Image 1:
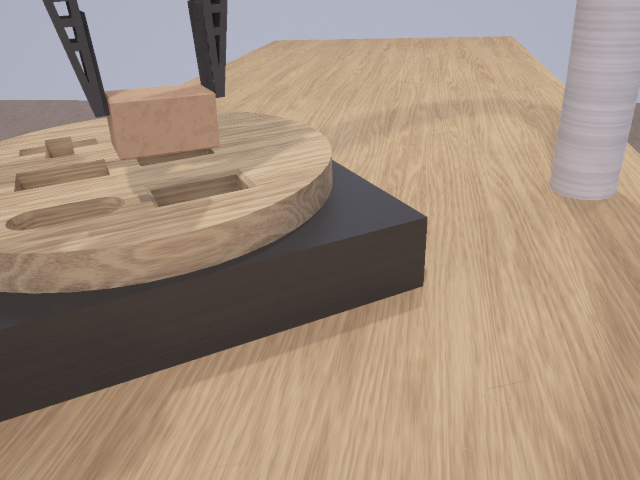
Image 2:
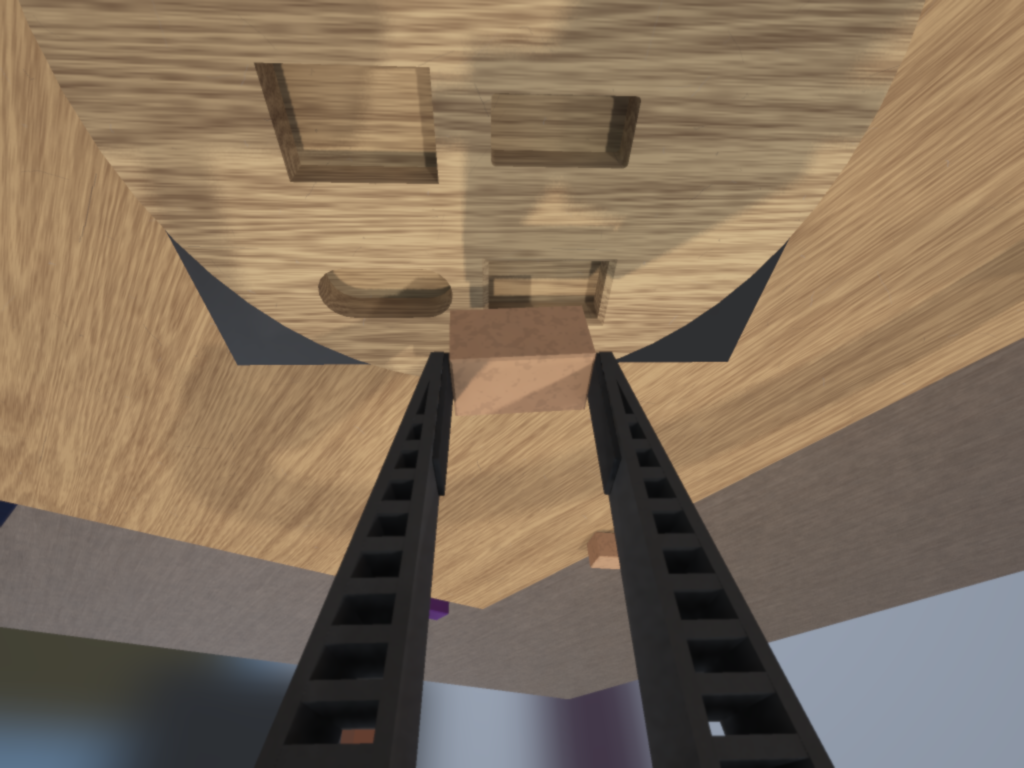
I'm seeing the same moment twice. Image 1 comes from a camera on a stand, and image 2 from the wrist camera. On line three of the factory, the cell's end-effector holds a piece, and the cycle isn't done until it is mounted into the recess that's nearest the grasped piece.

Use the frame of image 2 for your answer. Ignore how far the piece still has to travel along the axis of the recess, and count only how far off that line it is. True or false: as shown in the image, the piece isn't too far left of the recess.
False
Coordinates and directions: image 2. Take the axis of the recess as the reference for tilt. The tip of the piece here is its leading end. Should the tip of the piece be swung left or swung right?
It should be swung right.
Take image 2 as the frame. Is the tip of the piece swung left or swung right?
It's swung left.
